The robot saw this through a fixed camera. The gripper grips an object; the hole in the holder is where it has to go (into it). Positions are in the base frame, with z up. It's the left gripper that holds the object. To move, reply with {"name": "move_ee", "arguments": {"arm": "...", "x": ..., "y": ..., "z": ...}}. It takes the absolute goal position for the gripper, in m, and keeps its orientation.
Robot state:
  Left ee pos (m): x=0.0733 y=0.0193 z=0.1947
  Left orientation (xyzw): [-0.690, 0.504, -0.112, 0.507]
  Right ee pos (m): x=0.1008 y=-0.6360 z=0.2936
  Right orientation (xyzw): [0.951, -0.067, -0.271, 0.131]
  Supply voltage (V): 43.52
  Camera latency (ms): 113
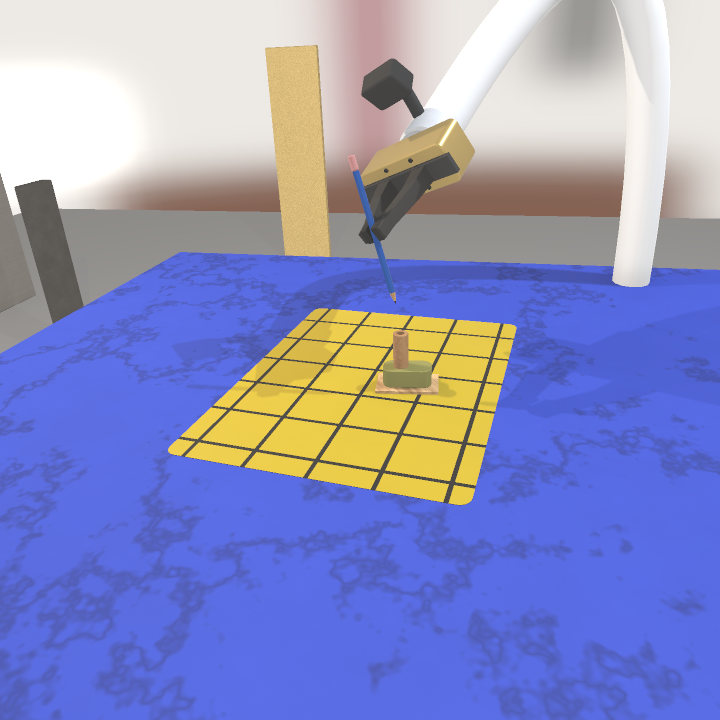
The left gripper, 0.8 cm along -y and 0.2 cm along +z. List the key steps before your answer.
Now at x=0.0733 y=0.0193 z=0.1947
Move by x=0.0000 y=-0.0080 z=0.0020
x: 0.0733 + 0.0000 = 0.0733
y: 0.0193 - 0.0080 = 0.0113
z: 0.1947 + 0.0020 = 0.1967
=> {"name": "move_ee", "arguments": {"arm": "left", "x": 0.0733, "y": 0.0113, "z": 0.1967}}
